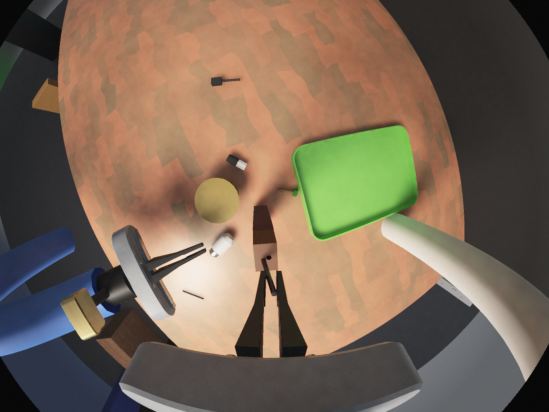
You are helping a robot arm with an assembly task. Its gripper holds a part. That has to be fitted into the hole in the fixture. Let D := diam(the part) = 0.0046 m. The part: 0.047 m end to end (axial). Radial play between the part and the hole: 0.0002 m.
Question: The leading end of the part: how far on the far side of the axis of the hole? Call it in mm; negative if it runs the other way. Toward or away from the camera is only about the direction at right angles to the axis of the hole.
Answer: 1.1
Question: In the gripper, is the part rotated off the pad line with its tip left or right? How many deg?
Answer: 11.6° left
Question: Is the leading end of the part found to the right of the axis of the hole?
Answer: No
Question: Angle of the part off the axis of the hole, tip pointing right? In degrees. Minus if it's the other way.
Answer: -6.8
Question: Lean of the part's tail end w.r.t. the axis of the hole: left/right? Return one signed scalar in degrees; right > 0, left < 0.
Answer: 6.8
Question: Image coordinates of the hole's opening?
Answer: (268, 257)
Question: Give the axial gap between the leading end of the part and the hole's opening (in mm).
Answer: 1.3
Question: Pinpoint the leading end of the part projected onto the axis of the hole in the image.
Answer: (269, 258)
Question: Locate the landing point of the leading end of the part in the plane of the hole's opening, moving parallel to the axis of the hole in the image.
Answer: (263, 259)
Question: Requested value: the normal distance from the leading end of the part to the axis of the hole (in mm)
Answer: 5.5
